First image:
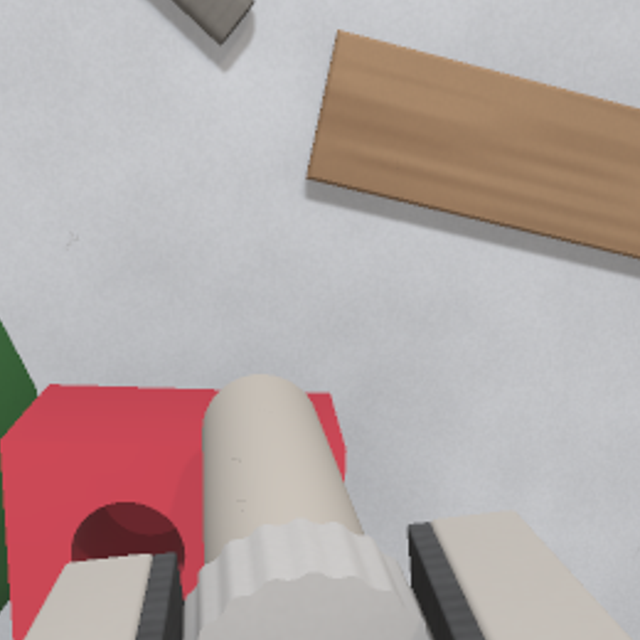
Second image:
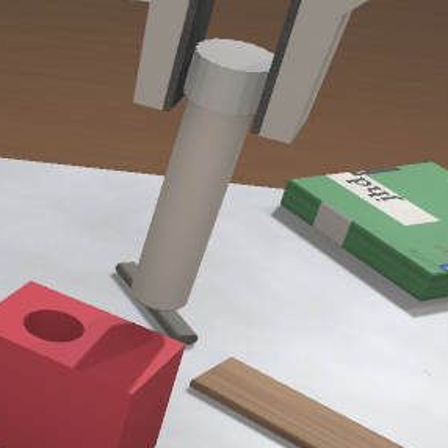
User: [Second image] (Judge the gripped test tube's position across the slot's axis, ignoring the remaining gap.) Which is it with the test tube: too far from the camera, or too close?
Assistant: Too far from the camera, 14.0 mm.

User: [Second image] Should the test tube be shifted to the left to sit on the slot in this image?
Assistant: Yes

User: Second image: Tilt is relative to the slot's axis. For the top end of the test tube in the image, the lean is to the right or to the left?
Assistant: right

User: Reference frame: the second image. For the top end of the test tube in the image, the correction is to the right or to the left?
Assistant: left

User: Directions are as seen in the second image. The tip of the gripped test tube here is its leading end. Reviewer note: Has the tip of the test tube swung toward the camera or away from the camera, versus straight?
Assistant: The tip has swung 2° away from the camera.

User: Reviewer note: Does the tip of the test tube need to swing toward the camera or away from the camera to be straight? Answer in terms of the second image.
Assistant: The tip needs to swing 2° toward the camera.

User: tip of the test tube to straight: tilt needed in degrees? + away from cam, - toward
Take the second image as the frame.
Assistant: -2°
